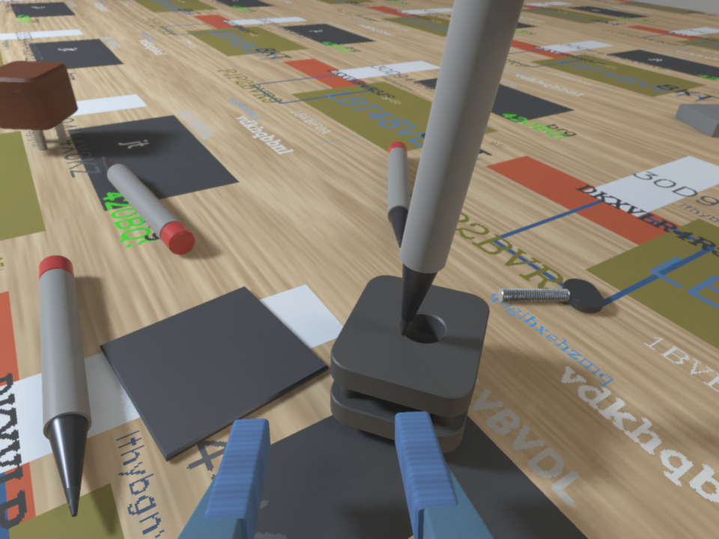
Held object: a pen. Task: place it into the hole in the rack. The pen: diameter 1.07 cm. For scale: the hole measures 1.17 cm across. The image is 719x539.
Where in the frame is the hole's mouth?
(423, 327)
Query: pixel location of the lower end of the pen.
(403, 334)
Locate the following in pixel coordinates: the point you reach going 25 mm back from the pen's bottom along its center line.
(422, 260)
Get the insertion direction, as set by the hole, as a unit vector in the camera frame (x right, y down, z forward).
[-0.04, 0.82, 0.58]
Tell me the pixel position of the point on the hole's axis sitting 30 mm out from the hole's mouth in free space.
(438, 230)
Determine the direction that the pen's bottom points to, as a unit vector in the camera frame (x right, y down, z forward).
[-0.12, 0.76, 0.64]
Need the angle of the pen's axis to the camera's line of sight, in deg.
44
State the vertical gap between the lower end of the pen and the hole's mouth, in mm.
0
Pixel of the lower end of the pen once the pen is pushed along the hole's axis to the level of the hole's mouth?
(402, 334)
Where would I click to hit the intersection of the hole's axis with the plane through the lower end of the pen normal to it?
(423, 326)
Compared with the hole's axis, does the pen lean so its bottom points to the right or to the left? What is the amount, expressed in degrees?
5 degrees left
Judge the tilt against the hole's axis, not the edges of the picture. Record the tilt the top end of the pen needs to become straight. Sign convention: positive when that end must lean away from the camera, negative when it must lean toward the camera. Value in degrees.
4°
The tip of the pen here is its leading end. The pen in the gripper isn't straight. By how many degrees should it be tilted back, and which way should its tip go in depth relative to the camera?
4°, tip toward the camera
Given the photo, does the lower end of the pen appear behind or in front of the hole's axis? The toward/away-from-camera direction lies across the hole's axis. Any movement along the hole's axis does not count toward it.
in front
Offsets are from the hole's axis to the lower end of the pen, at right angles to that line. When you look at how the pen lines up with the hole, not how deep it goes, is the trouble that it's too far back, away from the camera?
No
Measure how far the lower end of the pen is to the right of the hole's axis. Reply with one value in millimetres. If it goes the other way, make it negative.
-5
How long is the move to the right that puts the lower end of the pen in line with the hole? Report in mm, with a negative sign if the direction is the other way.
5
